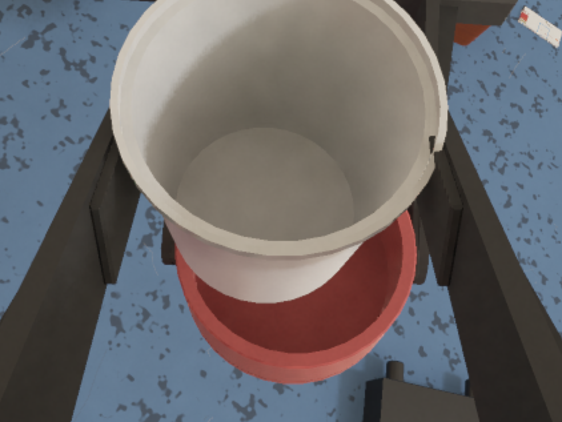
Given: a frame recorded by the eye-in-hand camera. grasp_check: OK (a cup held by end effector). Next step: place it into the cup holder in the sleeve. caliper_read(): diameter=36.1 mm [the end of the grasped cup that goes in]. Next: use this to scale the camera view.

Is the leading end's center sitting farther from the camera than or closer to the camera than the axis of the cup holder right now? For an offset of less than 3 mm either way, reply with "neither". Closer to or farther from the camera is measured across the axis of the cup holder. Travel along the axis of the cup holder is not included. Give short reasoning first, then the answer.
Leading end at (264, 209), cup holder at (295, 244)
Gap along the axis ≈ 14.3 mm
Pushed straight in, it lands at (264, 233)
Its miss has a component of 7.7 px farther from the camera
Scale that way ≈ 4.57 px/mm
Offset = 7.7 / 4.57 = 1.7 mm
Final answer: neither
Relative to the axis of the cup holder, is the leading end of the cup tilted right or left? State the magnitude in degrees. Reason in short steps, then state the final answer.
Leading end at (264, 209)
30 mm back along its center line: (273, 143)
If it were straight, that would be at (266, 141)
The difference has a component of 7.0 px right
At about 6.5 px/mm, that's 7.0 / 6.5 = 1.1 mm
Its rear end leans asin(1.1 / 30) = 2° that way, so its leading end points left
Final answer: left, 2 degrees
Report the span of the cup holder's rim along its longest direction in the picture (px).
214 px
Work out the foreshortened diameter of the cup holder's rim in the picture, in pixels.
204 px
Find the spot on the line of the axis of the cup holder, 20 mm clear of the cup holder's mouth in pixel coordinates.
(301, 210)
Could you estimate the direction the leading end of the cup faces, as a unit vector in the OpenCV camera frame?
[-0.04, 0.40, 0.92]
